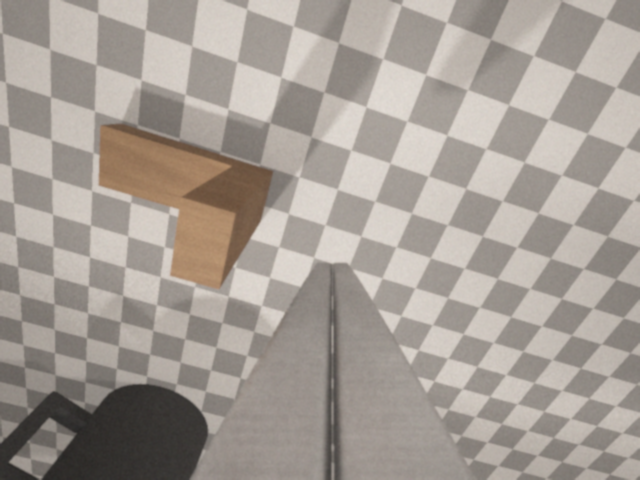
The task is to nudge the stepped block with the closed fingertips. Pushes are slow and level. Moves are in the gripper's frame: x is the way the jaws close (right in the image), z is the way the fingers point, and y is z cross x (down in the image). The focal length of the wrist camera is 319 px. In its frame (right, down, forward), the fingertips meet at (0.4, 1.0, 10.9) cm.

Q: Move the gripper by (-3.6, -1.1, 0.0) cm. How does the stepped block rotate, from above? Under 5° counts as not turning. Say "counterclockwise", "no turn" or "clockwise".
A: no turn
